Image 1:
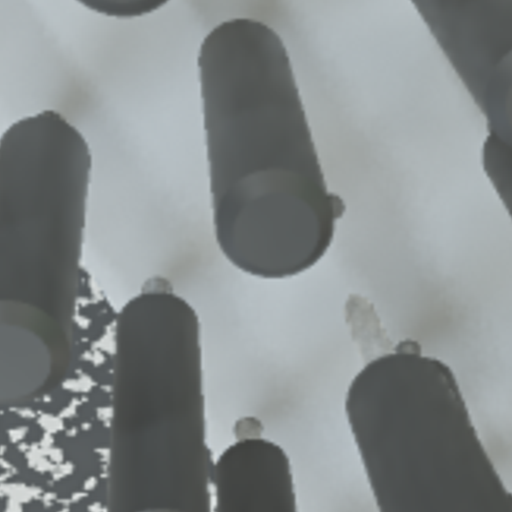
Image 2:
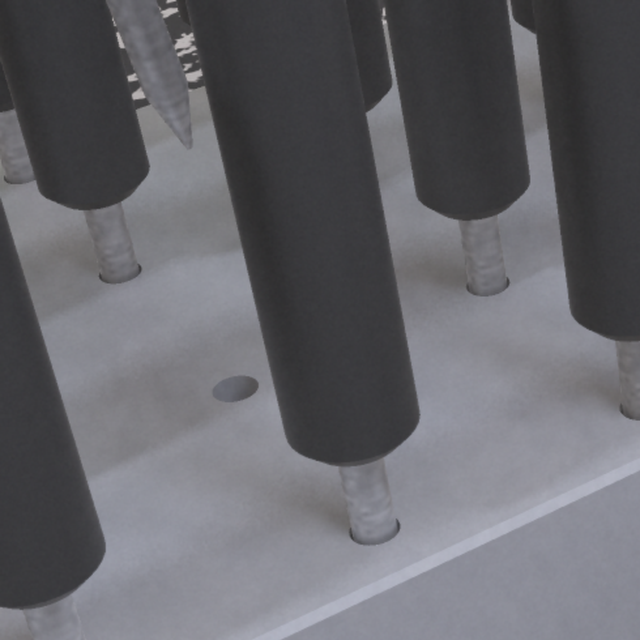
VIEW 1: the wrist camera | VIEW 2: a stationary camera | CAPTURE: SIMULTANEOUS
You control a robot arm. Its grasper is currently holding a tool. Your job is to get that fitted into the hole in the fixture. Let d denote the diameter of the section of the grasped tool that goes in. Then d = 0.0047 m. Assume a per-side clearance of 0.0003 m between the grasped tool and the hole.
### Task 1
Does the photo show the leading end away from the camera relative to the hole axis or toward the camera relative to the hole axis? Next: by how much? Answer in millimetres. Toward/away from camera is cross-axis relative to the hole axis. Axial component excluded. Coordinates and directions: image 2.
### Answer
0.4 mm toward
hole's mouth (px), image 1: (329, 207)
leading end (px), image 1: (351, 295)
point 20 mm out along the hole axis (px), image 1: (344, 256)
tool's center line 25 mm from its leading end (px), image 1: (377, 354)
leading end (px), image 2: (189, 147)
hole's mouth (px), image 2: (235, 388)
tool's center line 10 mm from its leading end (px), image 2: (156, 63)
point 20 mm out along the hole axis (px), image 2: (199, 239)
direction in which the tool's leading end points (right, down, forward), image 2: [0.21, 0.77, 0.60]
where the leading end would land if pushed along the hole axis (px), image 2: (247, 388)
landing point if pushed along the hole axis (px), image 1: (328, 214)
